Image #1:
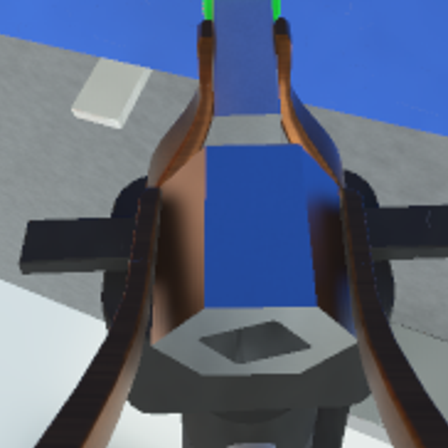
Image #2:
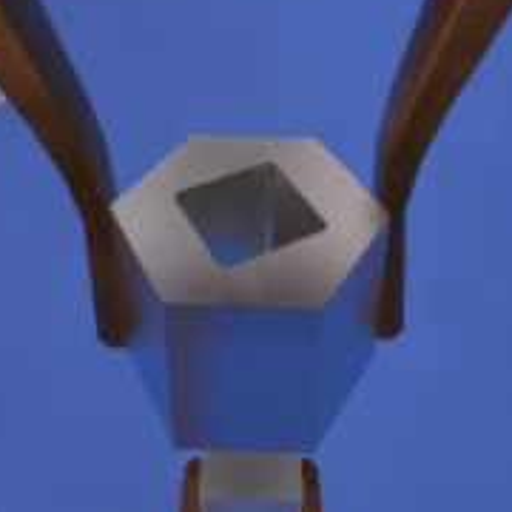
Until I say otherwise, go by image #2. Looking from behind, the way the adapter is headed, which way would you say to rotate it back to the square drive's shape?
Clockwise.
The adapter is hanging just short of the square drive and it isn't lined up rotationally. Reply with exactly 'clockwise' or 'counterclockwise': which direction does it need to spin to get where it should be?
clockwise
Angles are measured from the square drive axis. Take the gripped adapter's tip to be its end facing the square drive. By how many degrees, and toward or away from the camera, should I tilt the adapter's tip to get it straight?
2 degrees, away from the camera.
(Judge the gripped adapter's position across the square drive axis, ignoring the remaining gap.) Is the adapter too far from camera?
Yes
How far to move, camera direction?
5 mm toward the camera.
